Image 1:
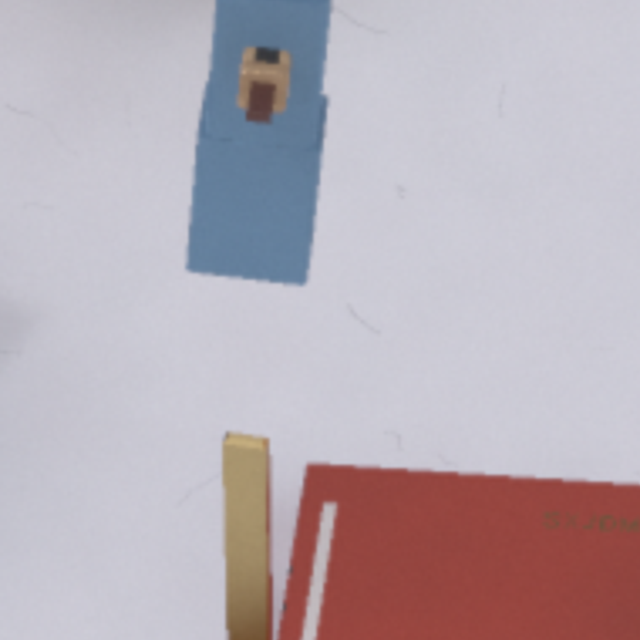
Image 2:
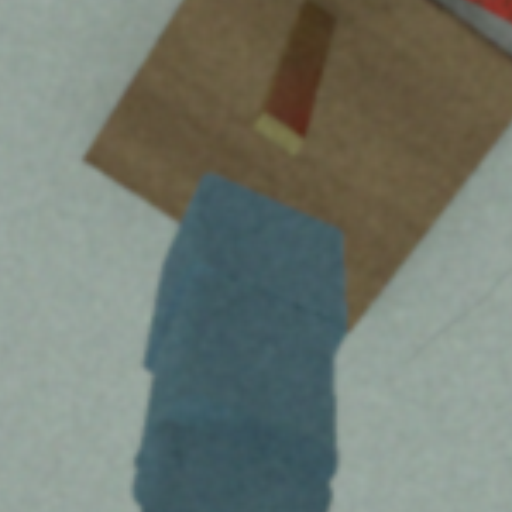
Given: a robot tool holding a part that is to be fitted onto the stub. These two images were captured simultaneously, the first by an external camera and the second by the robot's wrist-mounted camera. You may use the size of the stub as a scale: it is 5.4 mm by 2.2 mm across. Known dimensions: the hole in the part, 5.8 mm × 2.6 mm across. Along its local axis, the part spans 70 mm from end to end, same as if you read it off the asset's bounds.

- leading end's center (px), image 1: (250, 251)
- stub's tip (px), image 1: (246, 437)
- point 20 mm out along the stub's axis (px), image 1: (243, 306)
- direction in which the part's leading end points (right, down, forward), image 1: [-0.09, 0.71, 0.70]
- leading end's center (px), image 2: (252, 249)
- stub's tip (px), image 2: (278, 135)
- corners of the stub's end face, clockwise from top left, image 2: (265, 120), (297, 142), (292, 150), (259, 128)
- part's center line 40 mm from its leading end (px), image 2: (234, 484)
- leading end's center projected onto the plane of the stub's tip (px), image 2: (281, 151)
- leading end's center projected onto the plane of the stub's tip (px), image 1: (253, 446)

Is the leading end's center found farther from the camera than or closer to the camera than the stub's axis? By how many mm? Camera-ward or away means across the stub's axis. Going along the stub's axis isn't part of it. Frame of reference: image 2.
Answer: farther, 2 mm

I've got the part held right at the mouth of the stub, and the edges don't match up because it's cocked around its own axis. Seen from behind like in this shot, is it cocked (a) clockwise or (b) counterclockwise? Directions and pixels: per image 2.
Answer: b

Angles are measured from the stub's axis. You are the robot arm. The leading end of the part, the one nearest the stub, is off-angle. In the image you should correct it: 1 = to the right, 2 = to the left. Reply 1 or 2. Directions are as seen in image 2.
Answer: 1

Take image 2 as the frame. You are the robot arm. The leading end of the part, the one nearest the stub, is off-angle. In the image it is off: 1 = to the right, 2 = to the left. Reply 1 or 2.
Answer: 2

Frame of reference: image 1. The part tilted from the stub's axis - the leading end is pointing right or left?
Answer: left

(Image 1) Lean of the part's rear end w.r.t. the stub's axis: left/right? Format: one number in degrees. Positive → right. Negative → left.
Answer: +5.1

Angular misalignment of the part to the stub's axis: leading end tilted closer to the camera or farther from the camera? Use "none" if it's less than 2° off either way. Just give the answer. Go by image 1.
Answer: none
